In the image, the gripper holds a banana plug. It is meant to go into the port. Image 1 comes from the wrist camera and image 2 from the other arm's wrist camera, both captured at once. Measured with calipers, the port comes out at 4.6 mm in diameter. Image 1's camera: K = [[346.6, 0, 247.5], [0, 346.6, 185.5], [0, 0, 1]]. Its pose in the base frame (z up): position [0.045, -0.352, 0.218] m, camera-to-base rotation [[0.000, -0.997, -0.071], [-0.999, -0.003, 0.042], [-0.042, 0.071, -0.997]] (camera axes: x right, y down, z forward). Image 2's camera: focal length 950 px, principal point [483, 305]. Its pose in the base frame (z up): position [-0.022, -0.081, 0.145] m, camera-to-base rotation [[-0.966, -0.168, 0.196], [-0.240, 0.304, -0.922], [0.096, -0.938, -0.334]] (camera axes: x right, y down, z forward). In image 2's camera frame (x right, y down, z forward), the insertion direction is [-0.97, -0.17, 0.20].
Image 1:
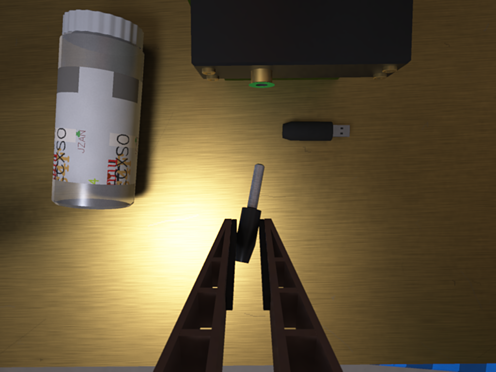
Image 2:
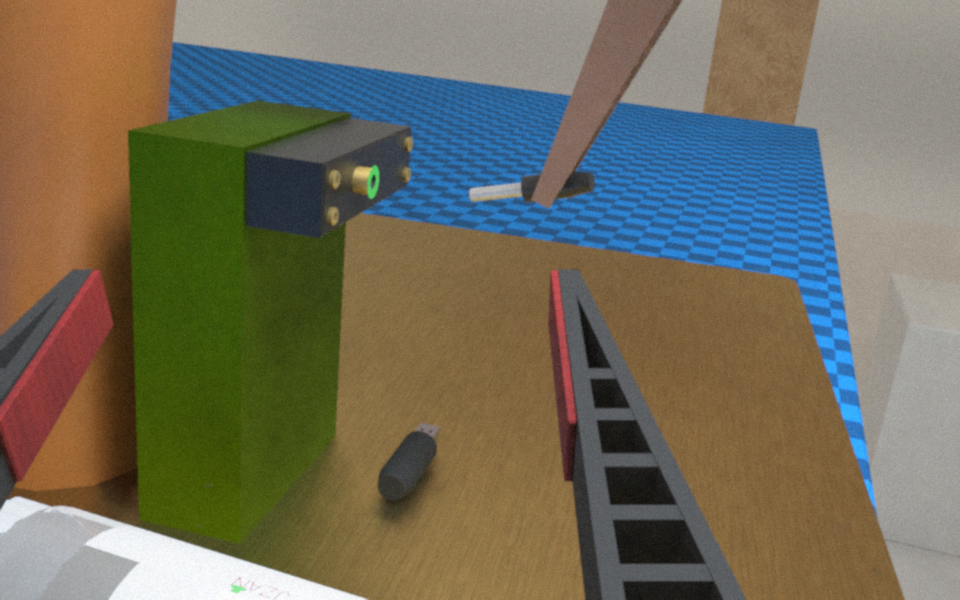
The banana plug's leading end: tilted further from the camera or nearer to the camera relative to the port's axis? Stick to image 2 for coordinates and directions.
Further
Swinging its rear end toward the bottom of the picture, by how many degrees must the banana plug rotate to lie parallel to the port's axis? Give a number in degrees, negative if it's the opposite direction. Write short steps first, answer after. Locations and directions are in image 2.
Leading end at [470, 195]
30 mm back along its center line: [564, 184]
If it were straight, that would be at [569, 210]
The difference has a component of 24.1 px toward the top of the picture
At about 3.51 px/mm, that's 24.1 / 3.51 = 6.9 mm
Its rear end leans asin(6.9 / 30) = 13° that way, so its leading end points toward the bottom of the picture
Answer: 13
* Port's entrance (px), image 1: [261, 85]
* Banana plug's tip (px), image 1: [260, 164]
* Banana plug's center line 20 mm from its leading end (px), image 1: [250, 214]
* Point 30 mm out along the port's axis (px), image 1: [261, 162]
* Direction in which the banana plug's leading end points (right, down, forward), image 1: [0.18, -0.96, 0.20]
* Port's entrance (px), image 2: [373, 182]
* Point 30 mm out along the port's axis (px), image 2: [467, 196]
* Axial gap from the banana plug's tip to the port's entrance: 30.9 mm
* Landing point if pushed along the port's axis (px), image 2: [372, 180]
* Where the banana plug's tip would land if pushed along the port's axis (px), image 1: [260, 84]
